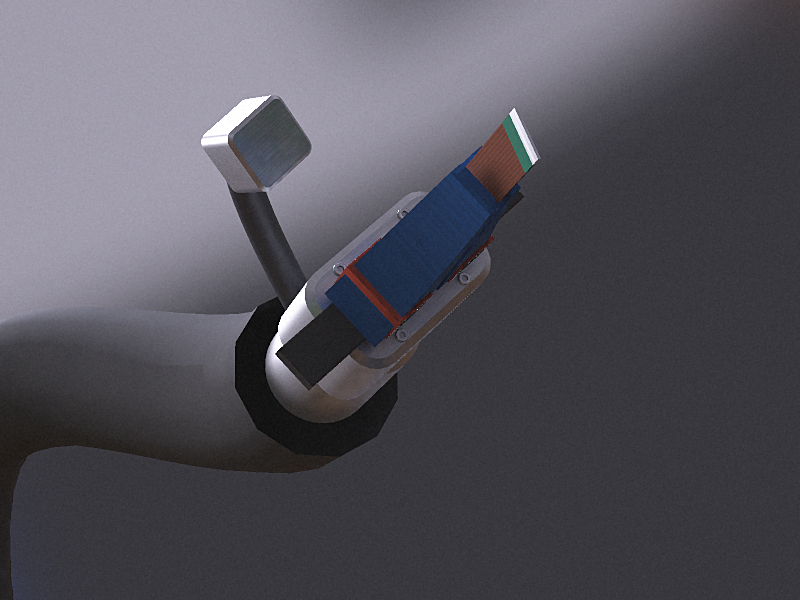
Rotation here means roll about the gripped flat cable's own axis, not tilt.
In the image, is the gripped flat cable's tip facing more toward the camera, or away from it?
Toward

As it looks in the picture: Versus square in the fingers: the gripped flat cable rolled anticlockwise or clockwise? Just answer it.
Clockwise
